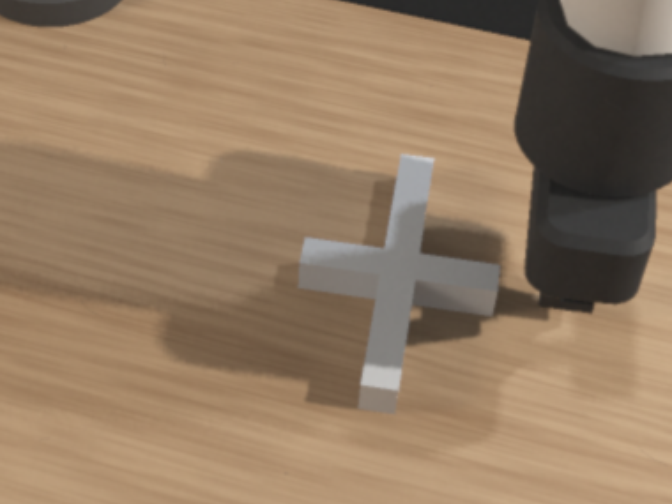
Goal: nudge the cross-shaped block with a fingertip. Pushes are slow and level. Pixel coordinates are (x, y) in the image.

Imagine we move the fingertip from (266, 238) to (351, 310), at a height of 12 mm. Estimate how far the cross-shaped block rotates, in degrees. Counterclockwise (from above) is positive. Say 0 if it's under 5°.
30
